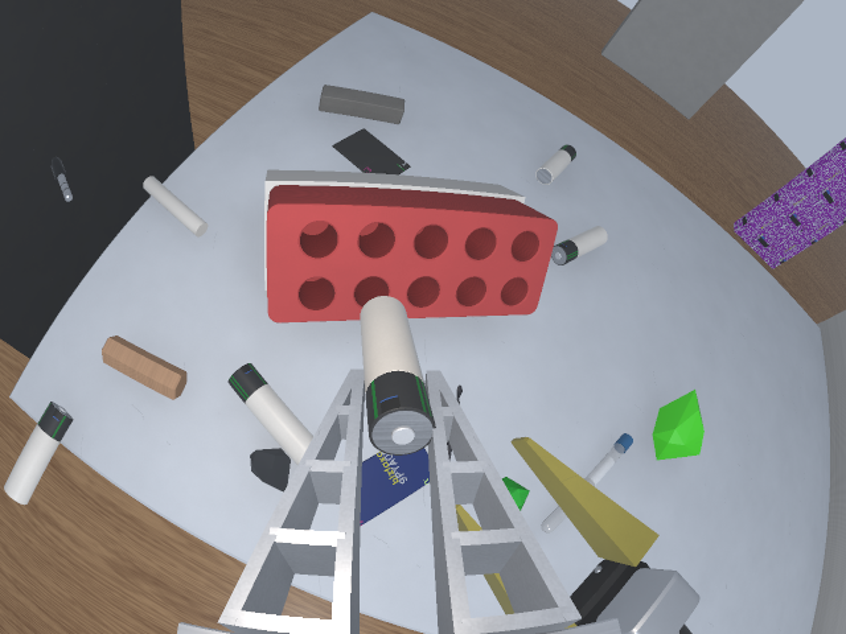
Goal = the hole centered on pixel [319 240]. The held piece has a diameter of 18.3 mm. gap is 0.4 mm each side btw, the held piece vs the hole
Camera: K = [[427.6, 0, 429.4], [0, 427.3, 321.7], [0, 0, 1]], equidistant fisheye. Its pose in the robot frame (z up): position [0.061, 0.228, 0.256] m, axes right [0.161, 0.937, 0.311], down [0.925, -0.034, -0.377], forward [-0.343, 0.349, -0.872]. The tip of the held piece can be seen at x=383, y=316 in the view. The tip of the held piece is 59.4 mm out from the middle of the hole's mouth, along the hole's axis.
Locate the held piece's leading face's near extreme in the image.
x=376, y=296
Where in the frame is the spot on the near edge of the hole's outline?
x=312, y=223
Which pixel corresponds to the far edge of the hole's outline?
x=325, y=257
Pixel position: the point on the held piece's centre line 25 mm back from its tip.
x=388, y=351
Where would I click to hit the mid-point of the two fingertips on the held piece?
x=395, y=377
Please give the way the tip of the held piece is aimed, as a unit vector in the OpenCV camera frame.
[-0.17, -0.50, 0.85]
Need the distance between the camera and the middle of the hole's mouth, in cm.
21.4 cm
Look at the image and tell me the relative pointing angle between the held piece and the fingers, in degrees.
11
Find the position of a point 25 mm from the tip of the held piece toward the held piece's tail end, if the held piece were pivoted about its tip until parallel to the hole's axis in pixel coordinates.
x=400, y=350
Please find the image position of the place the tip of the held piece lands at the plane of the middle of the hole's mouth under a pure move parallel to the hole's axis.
x=357, y=261
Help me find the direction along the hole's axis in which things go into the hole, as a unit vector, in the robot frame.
[-0.78, 0.00, -0.62]
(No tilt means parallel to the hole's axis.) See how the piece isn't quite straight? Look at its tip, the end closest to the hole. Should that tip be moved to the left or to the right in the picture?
Left
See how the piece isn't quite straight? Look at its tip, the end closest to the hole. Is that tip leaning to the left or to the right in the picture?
Right
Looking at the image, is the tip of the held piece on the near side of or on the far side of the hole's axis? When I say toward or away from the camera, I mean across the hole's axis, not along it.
far side
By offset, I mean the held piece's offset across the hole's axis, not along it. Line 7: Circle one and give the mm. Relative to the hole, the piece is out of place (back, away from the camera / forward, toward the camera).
Back, away from the camera, 18 mm
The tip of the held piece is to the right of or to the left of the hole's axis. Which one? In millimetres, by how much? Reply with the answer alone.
14 mm right
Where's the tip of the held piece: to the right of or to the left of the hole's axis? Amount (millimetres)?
14 mm right
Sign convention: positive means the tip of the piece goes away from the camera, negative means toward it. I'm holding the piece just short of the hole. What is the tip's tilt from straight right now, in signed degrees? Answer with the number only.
3
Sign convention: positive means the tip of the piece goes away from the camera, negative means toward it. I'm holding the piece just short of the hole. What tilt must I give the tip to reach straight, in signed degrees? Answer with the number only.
-3
